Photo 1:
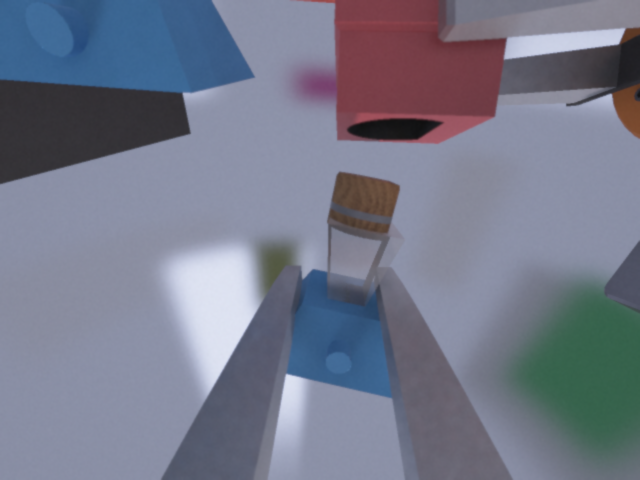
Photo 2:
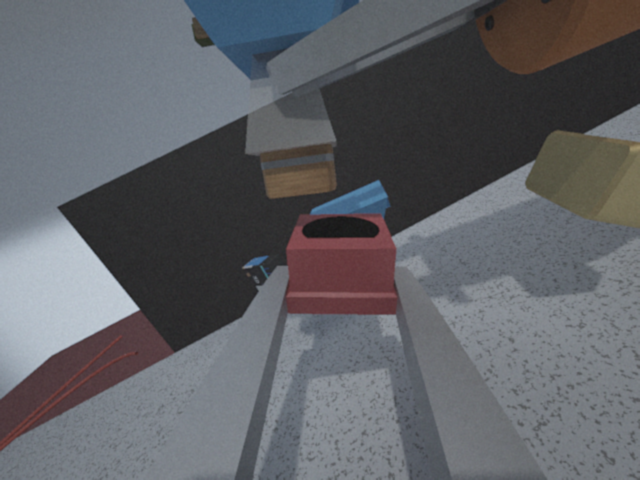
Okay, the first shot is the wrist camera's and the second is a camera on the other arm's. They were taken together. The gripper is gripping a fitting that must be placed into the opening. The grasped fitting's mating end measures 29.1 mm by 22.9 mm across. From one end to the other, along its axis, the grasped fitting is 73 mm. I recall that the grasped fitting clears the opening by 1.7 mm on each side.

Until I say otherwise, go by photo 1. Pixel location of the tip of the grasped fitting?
(374, 178)

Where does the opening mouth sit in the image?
(397, 131)

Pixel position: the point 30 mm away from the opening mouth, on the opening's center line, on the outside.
(388, 224)

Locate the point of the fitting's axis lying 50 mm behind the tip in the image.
(346, 292)

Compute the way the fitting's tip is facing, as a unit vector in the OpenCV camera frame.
[0.19, -0.94, -0.29]

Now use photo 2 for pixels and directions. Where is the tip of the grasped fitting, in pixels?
(302, 193)

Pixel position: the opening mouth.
(340, 228)

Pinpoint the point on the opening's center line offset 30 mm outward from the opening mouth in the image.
(339, 154)

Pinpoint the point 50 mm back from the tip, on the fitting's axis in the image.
(282, 57)

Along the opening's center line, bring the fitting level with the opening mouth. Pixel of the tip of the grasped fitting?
(304, 225)

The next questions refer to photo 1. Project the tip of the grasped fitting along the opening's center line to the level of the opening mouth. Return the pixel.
(377, 139)

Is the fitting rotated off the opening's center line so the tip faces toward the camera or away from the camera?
toward

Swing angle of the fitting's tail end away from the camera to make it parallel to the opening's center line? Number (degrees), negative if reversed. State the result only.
-5

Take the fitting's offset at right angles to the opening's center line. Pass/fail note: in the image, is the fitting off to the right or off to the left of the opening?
Off to the left

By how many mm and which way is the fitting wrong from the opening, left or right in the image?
6.7 mm left

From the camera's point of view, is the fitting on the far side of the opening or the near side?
The far side

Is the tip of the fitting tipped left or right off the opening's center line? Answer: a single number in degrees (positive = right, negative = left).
+9

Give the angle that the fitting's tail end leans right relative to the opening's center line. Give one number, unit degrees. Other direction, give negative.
-9

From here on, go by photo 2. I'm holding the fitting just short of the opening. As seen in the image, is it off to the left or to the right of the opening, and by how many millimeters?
To the left, 15.4 mm

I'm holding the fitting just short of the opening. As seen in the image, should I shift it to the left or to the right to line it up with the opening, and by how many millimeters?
To the right, 15.4 mm
